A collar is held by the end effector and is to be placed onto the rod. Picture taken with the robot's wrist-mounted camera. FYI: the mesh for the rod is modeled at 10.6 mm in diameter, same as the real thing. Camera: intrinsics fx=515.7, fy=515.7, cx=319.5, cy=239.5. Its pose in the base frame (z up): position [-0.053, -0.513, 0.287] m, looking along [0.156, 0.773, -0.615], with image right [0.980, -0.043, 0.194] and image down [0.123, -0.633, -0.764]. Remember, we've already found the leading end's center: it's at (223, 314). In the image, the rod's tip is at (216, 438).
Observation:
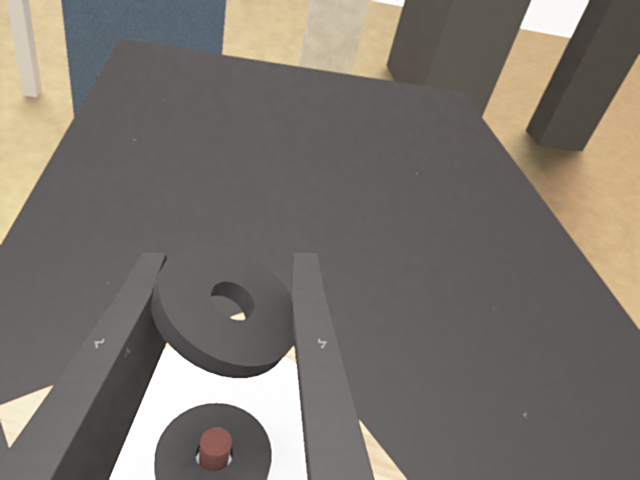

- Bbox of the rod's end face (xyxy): [205, 429, 226, 448]
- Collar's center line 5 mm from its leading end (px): (231, 303)
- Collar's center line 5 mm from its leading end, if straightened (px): (225, 301)
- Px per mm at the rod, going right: 3.0

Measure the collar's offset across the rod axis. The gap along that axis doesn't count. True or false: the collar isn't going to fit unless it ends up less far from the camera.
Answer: True

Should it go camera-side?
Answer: Yes.

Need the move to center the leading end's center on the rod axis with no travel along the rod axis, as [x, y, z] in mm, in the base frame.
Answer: [2.5, -3.8, 0.0]
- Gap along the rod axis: 58.4 mm

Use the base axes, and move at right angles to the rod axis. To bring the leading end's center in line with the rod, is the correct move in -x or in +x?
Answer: +x
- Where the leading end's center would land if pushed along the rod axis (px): (210, 428)
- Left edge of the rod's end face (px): (205, 438)

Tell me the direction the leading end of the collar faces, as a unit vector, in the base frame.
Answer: [-0.34, 0.00, -0.94]
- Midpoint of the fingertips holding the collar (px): (233, 279)
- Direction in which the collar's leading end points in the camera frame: [-0.51, 0.68, 0.53]

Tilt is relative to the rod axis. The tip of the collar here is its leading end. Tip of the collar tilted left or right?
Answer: Left
